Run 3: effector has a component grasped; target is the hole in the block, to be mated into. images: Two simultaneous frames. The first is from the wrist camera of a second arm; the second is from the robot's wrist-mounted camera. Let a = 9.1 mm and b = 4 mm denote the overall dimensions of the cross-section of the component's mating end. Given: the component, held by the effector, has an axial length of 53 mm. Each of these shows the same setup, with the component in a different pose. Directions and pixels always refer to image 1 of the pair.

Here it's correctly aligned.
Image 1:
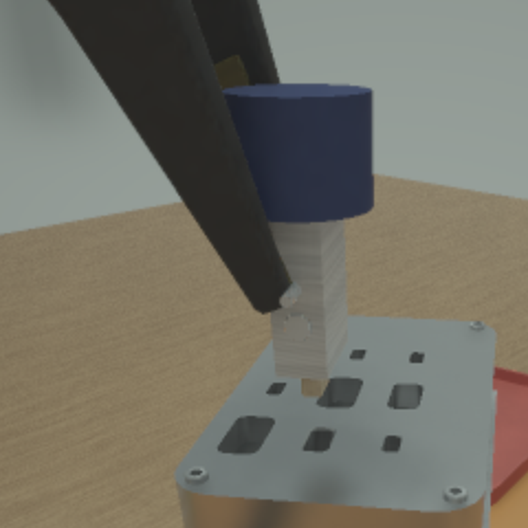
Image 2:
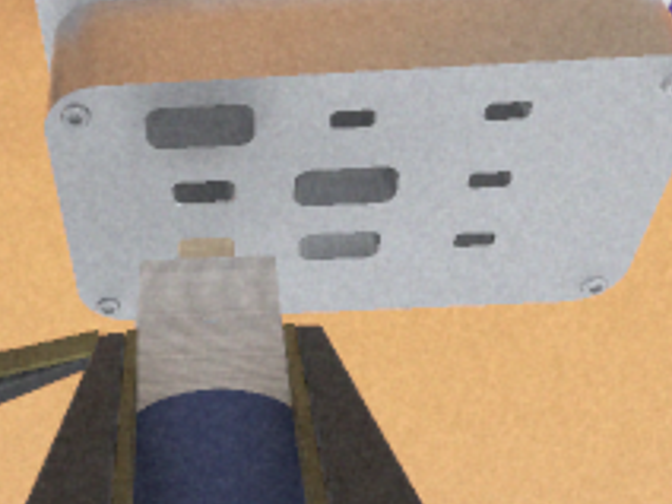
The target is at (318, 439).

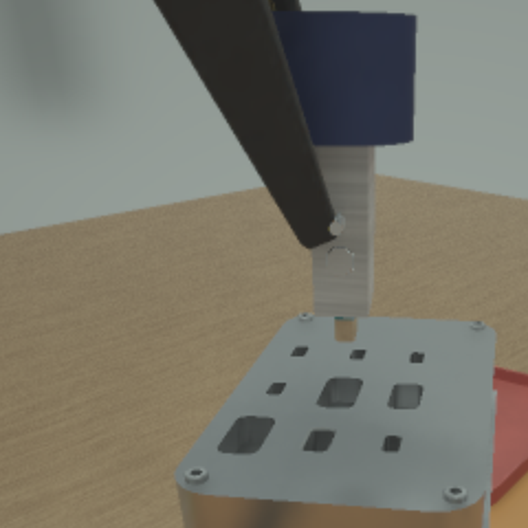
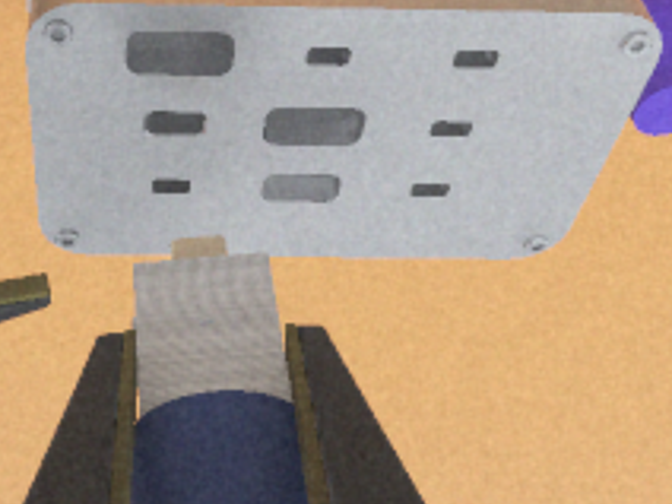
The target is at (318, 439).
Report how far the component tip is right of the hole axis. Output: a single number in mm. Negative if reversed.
7

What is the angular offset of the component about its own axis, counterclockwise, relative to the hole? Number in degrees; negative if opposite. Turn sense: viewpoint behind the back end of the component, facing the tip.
6
